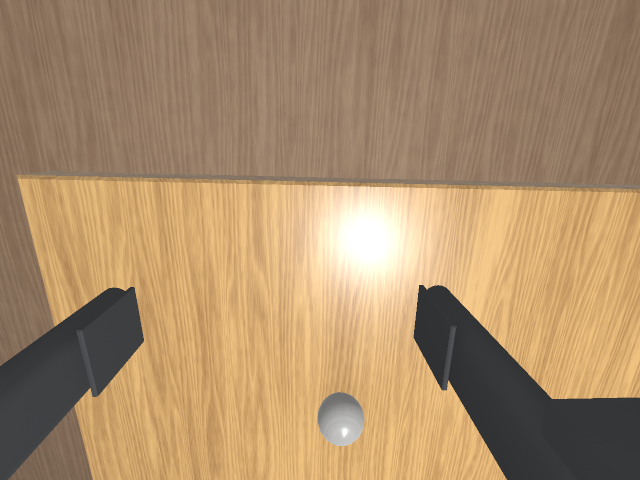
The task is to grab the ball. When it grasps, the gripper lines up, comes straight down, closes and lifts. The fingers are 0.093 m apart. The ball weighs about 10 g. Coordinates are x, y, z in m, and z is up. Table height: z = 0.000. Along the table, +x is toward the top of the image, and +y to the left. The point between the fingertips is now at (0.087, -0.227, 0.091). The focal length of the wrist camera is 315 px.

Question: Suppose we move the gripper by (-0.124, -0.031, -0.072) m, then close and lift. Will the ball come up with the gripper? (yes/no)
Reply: yes

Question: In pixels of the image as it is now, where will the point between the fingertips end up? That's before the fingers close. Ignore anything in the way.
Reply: (342, 419)

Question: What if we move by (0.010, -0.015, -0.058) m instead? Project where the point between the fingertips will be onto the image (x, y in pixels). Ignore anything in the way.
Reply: (318, 236)

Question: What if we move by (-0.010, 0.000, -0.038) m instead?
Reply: (288, 290)

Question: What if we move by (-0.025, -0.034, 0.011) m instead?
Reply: (381, 395)
